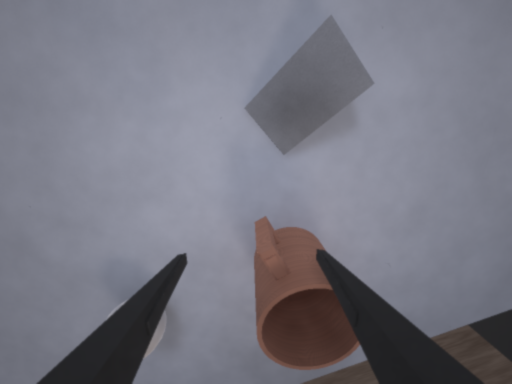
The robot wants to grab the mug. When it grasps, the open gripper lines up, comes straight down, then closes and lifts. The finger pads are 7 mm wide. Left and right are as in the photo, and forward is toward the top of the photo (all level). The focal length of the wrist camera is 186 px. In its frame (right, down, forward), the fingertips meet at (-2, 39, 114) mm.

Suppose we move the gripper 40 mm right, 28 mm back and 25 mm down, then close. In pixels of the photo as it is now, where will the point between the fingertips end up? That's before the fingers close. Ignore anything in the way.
(302, 266)

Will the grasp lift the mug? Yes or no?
Yes
